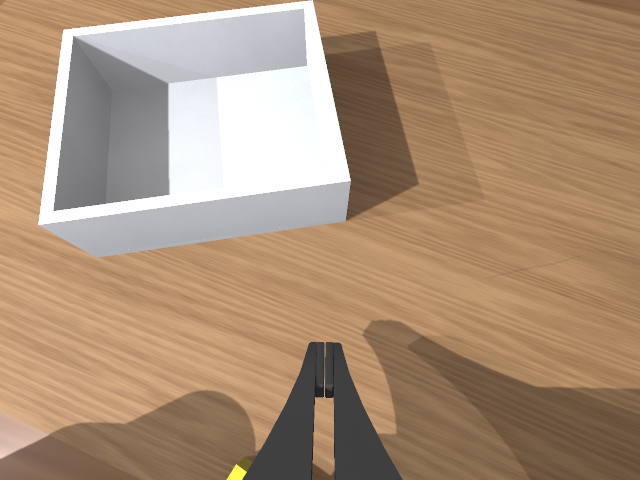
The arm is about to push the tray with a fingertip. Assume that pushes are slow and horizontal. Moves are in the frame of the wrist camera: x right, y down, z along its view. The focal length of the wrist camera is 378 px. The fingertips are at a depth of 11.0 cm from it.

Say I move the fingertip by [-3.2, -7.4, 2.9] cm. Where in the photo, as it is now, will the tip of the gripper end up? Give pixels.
[237, 123]

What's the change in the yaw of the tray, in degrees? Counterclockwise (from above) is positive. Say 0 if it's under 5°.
10

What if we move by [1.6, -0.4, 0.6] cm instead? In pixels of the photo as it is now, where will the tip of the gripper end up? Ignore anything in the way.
[375, 328]
